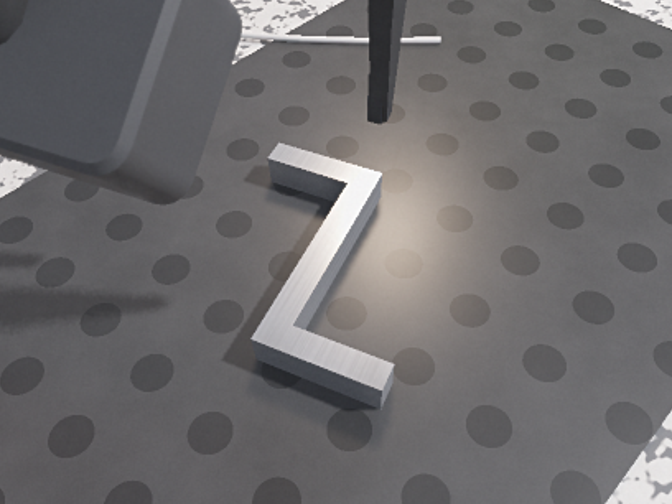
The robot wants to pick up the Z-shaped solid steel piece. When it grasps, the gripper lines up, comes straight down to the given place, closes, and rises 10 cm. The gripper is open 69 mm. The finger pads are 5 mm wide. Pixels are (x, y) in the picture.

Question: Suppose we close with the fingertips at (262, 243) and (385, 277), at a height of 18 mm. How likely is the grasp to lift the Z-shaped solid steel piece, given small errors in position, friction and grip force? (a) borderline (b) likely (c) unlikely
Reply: a
